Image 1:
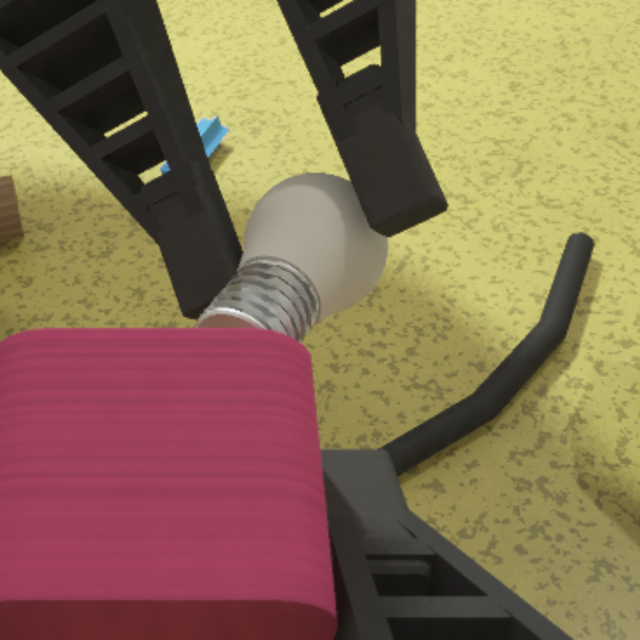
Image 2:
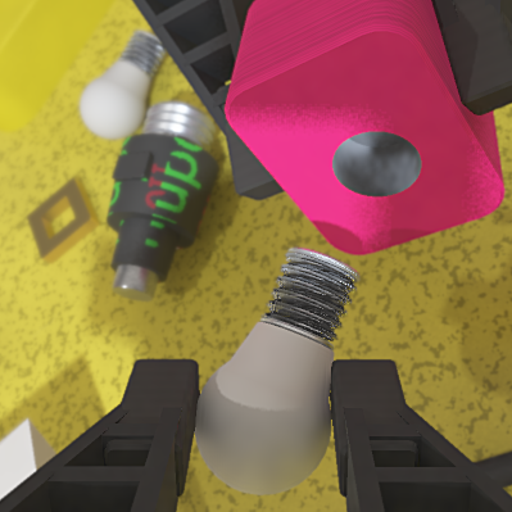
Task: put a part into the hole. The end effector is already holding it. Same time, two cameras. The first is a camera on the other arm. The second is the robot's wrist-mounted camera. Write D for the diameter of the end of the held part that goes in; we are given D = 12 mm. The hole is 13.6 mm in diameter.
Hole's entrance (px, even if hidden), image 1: (148, 439)
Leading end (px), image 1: (235, 351)
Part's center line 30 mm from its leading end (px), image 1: (330, 224)
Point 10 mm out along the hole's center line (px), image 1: (150, 361)
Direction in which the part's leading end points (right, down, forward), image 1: [-0.48, 0.50, -0.72]
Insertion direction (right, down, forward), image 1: [0.00, 0.77, -0.64]
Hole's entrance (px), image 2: (376, 165)
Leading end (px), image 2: (324, 262)
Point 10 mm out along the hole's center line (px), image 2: (375, 212)
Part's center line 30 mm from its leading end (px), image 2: (248, 458)
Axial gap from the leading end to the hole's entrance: 13.3 mm
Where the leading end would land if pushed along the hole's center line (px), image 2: (330, 199)
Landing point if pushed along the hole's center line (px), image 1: (240, 453)
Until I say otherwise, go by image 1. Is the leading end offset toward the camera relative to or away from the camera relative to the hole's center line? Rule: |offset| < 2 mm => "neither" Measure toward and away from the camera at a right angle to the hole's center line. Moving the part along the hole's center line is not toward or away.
Away
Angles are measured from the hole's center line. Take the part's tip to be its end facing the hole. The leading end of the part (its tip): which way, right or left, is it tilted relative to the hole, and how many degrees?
Left, 29°
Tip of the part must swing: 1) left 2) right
2
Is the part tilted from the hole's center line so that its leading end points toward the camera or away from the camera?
Toward
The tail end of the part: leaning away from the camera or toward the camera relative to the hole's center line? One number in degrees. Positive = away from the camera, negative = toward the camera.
16
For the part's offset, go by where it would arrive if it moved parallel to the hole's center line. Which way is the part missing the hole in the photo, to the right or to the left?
It's missing it to the right.
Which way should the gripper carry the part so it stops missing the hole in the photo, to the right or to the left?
It should carry it to the left.
